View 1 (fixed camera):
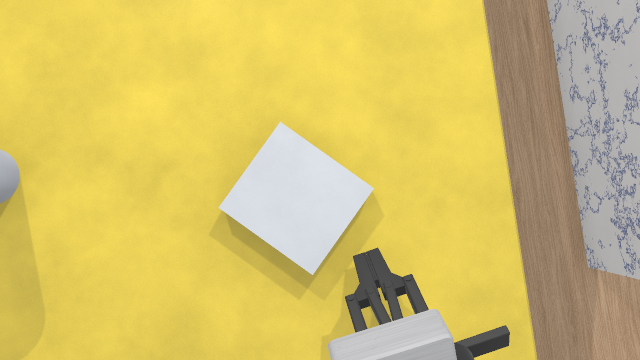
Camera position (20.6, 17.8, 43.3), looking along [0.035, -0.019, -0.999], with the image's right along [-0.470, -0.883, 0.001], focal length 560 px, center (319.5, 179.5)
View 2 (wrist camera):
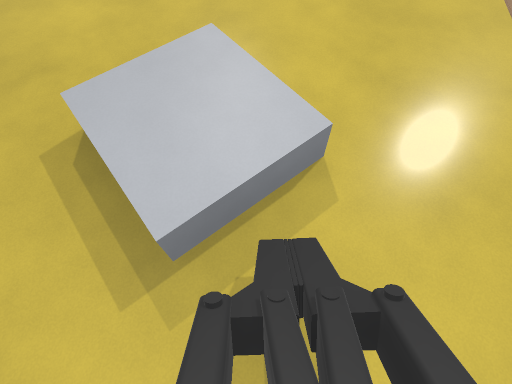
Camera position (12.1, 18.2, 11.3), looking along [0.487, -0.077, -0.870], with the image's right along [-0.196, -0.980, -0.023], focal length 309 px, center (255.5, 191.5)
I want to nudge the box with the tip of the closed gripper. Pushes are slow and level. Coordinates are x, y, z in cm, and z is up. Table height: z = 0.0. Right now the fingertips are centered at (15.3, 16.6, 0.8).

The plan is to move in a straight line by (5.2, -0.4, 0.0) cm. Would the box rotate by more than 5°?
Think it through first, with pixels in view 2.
The push goes from (287, 252) to (268, 137).
In view 2, it goes mostly up.
The center of mass is at (195, 125). Projected to the push's height, it's at (196, 130).
The push's line passes right of the center of mass.
Pushing up, right of the center of mass, turns it counterclockwise.
Answer: Yes
